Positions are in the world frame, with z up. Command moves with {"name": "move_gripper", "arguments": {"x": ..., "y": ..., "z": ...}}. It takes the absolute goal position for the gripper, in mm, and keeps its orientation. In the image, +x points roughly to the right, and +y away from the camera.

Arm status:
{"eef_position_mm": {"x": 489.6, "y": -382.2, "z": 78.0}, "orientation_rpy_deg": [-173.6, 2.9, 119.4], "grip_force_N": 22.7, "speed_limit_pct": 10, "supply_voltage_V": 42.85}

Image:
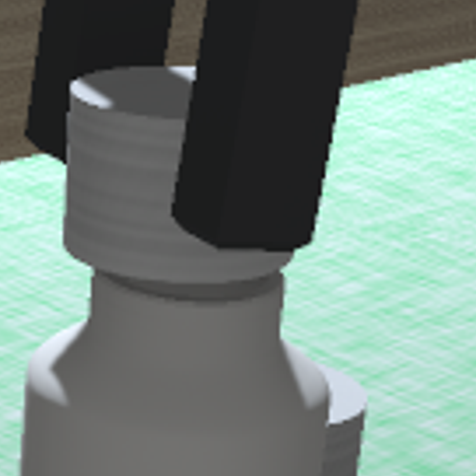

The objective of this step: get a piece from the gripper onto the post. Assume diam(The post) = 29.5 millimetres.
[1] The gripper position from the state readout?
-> {"x": 489.6, "y": -382.2, "z": 78.0}

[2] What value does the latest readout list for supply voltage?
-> 42.85 V
